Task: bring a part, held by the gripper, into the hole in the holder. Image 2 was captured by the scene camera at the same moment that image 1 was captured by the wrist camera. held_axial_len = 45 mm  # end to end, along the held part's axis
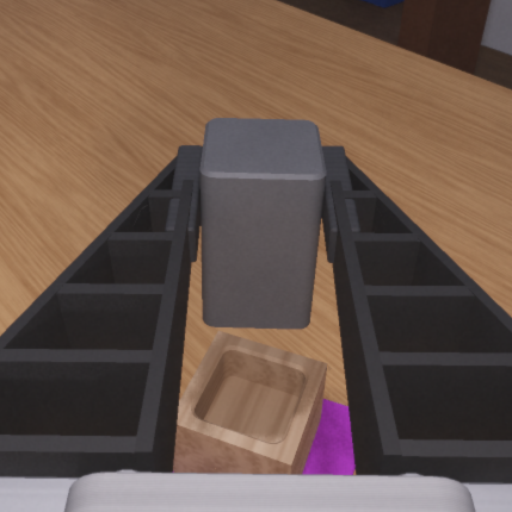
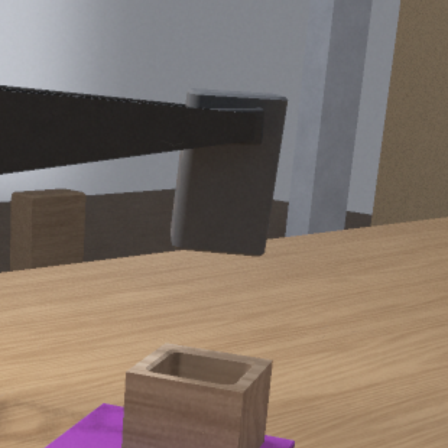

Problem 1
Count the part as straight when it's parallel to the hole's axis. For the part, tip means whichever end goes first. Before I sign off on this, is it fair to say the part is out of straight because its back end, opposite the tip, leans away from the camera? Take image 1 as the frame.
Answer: Yes
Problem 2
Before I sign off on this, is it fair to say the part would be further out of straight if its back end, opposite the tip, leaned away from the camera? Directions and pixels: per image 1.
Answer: Yes
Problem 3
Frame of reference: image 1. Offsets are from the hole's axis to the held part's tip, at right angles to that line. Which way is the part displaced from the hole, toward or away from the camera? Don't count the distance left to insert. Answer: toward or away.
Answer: away
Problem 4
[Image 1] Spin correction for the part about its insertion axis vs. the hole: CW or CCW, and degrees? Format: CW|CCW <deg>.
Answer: CW 20.4
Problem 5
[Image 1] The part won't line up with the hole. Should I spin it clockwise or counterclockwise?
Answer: Spin it 20.4° clockwise.
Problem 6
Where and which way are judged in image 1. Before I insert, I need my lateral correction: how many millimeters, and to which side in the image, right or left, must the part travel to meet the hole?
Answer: 0.7 mm, left
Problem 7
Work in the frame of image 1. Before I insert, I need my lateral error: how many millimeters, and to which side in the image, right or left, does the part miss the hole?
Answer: 0.7 mm, right
